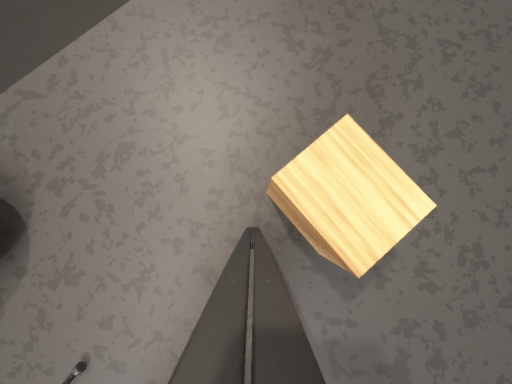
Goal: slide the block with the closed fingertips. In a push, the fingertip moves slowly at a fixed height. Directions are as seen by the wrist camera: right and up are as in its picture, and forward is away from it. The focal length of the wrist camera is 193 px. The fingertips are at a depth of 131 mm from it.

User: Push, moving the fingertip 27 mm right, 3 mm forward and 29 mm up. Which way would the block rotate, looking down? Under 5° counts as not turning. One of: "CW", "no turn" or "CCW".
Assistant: CW
